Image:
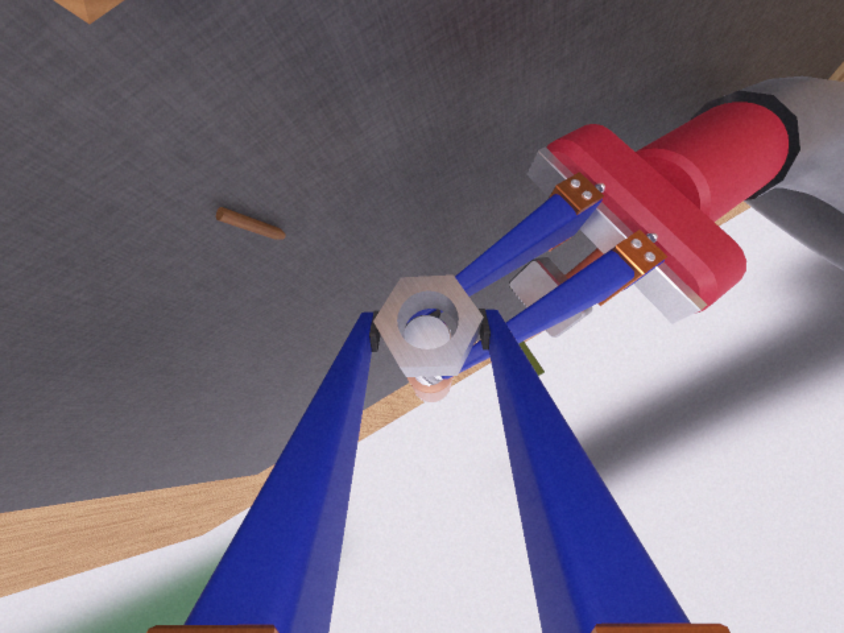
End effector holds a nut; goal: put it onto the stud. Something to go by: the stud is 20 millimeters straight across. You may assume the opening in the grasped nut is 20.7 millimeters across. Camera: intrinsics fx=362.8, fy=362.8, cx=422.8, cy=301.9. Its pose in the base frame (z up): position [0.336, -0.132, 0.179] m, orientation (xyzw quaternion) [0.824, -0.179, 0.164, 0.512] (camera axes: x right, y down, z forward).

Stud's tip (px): (426, 338)
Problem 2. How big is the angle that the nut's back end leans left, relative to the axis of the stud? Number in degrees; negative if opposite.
+3
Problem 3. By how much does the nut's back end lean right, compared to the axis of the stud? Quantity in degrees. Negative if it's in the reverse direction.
-3
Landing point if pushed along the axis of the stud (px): (431, 335)
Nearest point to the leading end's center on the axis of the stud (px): (426, 337)
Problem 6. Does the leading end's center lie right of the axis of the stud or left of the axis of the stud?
Right
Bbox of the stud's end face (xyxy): [402, 315, 449, 361]
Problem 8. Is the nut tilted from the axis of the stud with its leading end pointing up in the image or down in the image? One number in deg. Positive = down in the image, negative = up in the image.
+2
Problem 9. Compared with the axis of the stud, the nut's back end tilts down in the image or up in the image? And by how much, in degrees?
2° up
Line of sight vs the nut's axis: 17°
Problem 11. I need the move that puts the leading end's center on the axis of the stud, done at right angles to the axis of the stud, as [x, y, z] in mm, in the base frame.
[-2.2, 0.1, 0.2]
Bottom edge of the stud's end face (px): (426, 361)
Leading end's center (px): (430, 334)
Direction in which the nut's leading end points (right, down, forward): [0.08, 0.37, 0.92]
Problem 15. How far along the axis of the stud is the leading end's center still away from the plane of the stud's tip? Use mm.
Unclear from nearly end-on: about 0 to 11 mm. A side view would help.
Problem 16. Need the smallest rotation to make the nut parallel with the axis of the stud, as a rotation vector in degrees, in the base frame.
[3, 0, -1]
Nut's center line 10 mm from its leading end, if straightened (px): (430, 326)
